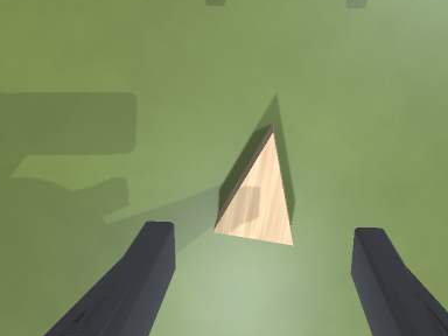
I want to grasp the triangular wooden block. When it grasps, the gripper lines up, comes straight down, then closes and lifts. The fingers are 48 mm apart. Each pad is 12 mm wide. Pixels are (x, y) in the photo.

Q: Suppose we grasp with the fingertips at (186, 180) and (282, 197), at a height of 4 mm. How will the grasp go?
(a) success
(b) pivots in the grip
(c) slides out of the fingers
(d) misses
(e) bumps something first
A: e
